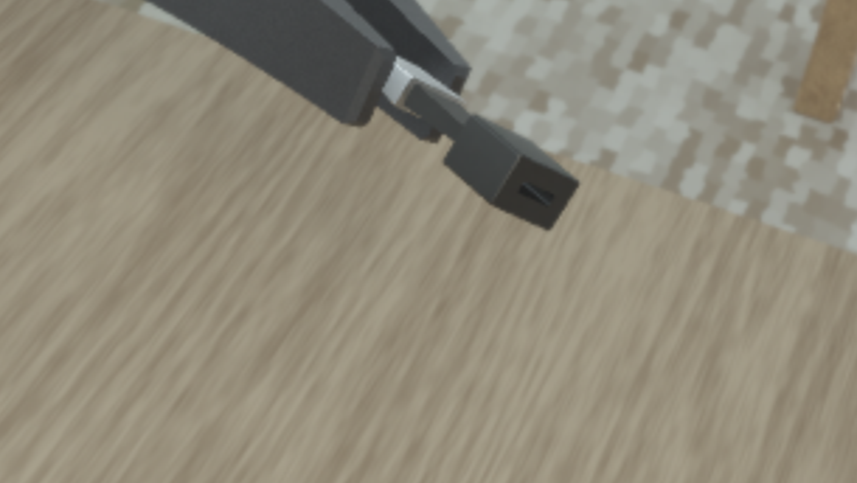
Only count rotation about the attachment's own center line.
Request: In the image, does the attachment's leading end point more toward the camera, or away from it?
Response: Toward

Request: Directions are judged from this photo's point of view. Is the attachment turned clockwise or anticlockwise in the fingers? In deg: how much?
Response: 10.0 degrees clockwise

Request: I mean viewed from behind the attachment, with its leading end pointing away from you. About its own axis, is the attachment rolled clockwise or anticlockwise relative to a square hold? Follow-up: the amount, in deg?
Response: 10.0 degrees anticlockwise
